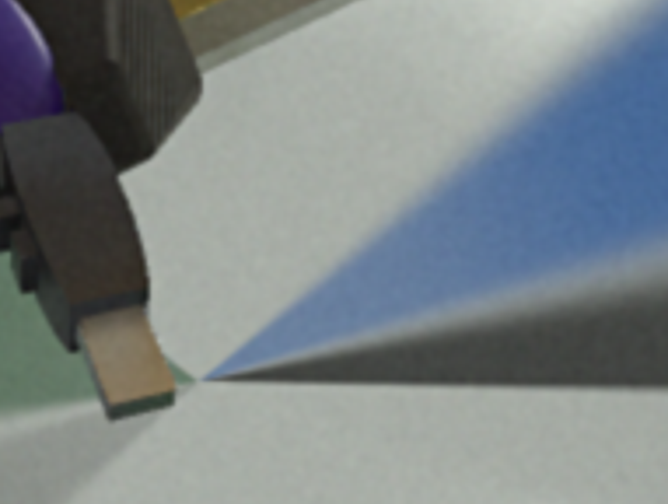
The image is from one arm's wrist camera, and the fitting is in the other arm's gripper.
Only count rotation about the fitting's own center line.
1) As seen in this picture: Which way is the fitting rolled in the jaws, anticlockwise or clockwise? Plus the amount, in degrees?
Clockwise, 18 degrees

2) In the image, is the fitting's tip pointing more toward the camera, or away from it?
Toward

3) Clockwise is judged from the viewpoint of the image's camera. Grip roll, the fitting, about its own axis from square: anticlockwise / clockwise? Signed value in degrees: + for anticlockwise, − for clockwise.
-18
